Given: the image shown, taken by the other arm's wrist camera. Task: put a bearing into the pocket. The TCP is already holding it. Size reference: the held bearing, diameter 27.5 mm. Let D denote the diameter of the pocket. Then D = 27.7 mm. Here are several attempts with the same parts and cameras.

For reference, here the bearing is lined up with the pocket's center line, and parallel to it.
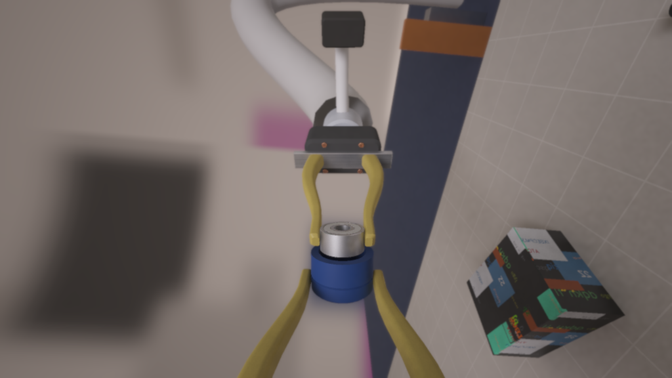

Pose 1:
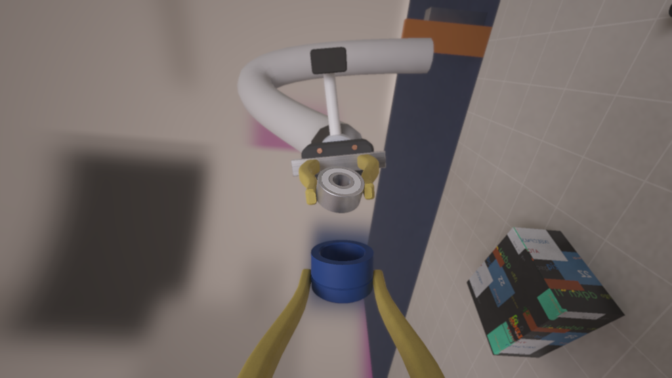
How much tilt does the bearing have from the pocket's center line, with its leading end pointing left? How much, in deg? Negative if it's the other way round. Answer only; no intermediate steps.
9
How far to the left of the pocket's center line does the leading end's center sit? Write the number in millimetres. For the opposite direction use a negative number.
2.7
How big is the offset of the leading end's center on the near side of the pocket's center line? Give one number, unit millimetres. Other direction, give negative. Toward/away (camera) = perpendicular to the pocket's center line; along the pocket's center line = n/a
-2.0
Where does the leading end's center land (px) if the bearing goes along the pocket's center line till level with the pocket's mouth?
(337, 249)

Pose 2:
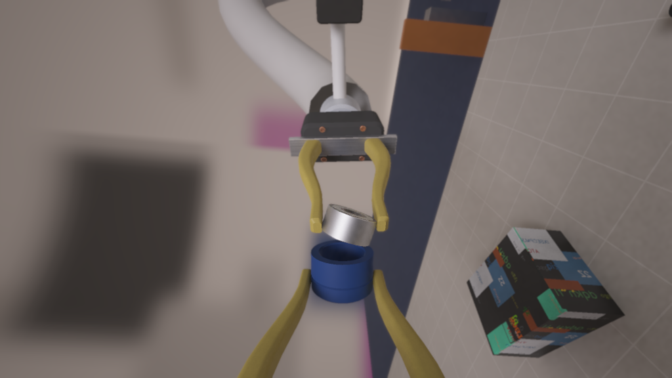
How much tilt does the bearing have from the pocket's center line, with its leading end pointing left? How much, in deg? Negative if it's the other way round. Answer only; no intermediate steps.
18
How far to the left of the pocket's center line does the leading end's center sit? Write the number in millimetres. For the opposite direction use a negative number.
-1.6
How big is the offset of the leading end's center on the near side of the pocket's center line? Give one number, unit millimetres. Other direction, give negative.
20.0
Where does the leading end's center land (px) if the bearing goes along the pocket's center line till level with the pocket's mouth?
(344, 265)
